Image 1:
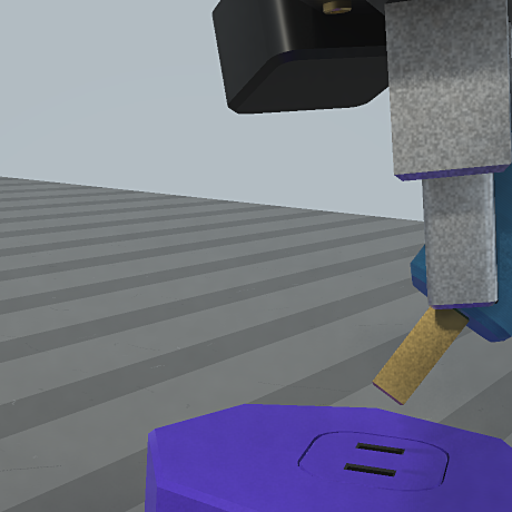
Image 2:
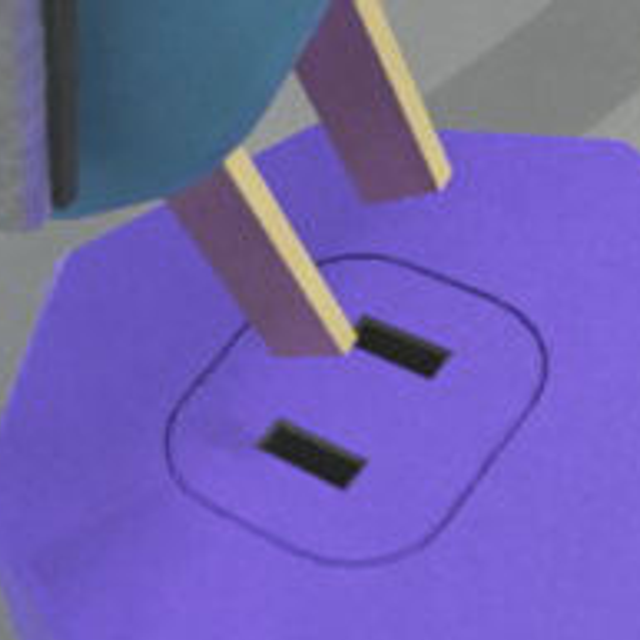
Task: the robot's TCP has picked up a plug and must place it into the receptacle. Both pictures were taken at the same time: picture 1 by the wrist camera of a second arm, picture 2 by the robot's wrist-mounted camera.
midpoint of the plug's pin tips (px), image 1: [387, 394]
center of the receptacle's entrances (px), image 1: [375, 458]
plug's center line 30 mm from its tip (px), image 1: [501, 248]
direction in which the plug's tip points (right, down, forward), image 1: [-0.59, 0.79, 0.16]
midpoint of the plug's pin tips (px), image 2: [362, 272]
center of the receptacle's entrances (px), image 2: [354, 398]
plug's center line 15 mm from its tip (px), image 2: [249, 69]
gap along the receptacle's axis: 11.4 mm
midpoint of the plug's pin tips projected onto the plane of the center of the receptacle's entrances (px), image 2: [341, 399]
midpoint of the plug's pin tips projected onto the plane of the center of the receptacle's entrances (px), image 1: [380, 458]

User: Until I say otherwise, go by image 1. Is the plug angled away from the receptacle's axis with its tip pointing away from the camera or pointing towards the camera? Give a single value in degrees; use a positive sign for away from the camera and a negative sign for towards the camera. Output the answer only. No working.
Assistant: -12

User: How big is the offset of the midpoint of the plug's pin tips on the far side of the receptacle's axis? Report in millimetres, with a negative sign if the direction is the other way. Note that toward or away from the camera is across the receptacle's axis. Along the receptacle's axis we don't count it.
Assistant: 0.5

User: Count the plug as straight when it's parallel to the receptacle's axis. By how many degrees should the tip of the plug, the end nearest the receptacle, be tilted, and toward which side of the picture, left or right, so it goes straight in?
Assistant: 31° to the right

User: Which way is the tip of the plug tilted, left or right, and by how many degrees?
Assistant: Left, 31 degrees
